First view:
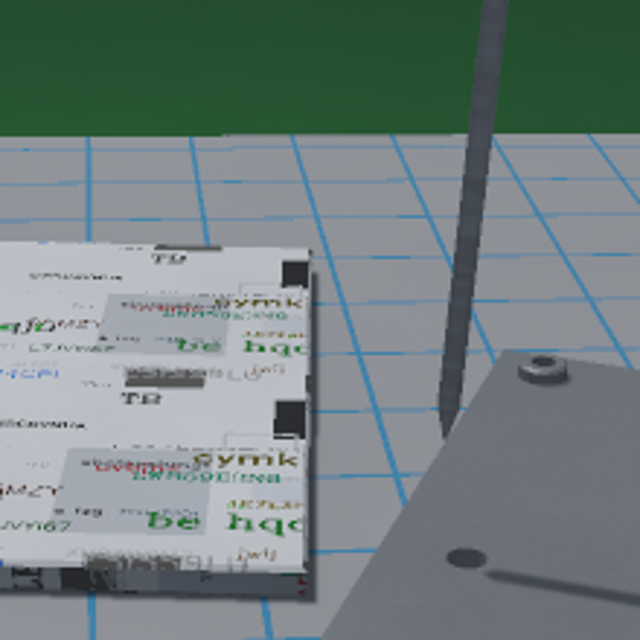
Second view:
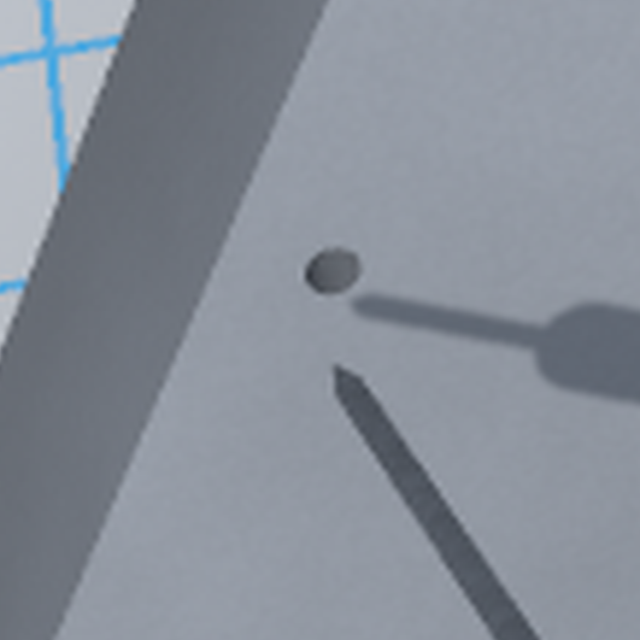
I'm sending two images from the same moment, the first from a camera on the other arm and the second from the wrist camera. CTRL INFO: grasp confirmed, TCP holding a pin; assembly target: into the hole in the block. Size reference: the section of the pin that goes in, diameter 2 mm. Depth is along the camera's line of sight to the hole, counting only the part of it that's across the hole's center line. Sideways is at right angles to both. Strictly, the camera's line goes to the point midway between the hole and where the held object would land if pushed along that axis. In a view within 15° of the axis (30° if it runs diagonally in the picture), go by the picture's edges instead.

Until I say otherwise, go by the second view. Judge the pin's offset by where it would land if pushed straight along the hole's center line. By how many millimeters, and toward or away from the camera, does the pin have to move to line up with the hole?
1.3 mm away from the camera.

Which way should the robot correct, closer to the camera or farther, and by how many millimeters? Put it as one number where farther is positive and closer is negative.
+1.3 mm

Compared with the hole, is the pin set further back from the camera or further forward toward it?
Further forward

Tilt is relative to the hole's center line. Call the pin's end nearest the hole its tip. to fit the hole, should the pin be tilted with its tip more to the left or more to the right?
right

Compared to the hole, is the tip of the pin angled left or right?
Left.

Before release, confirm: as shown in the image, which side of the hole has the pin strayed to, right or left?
Left

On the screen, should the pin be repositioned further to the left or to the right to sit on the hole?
It should be repositioned further to the right.

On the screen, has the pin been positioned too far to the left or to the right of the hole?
It has been positioned too far to the left.

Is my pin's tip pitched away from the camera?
Yes.

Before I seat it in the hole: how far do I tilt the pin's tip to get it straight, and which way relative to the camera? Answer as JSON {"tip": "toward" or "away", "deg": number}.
{"tip": "toward", "deg": 5}
